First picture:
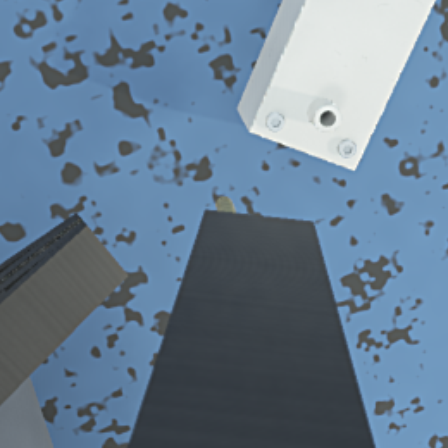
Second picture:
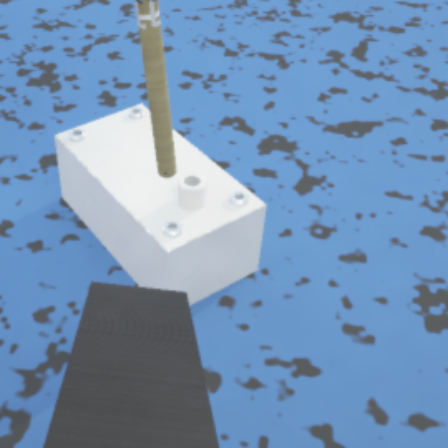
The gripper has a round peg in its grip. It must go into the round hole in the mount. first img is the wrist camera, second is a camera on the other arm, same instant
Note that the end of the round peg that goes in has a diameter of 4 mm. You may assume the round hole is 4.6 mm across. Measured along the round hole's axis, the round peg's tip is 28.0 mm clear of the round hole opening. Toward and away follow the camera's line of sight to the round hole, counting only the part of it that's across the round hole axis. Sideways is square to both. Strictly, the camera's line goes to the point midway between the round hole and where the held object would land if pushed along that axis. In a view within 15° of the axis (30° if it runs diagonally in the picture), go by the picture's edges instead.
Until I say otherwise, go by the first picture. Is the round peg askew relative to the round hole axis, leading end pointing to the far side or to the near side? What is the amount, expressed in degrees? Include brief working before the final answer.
If it were straight, the round peg would be seen about 23° from end-on
It's seen about 16° from end-on
Its back end leans 23 - 16 = 7° to the near side, so its leading end points to the far side
Answer: 7 deg to the far side
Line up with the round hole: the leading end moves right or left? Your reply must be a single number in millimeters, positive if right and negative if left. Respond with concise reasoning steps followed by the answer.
Leading end at (224, 203), round hole at (327, 118)
Gap along the axis ≈ 28.0 mm
Pushed straight in, it lands at (212, 165)
Its miss has a component of 123.0 px left
Scale that way ≈ 3.7 px/mm
Offset = 123.0 / 3.7 = 33.2 mm
Answer: +33.2
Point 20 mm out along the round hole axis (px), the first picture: (347, 140)
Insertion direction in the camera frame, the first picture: [-0.13, -0.31, 0.94]
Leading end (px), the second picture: (167, 174)
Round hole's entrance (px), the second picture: (192, 181)
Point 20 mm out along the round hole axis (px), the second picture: (194, 119)
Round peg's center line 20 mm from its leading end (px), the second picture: (157, 89)
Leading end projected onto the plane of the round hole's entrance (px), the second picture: (166, 267)
